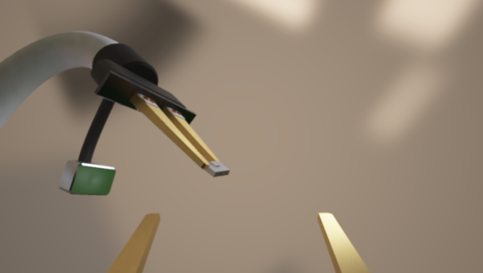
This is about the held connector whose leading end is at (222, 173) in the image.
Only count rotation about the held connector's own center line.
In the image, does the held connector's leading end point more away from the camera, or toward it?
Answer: toward
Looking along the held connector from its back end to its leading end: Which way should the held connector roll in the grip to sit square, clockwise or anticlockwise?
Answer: anticlockwise
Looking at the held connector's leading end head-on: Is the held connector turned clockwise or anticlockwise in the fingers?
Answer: anticlockwise
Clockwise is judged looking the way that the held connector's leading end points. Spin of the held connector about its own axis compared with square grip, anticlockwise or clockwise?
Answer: clockwise
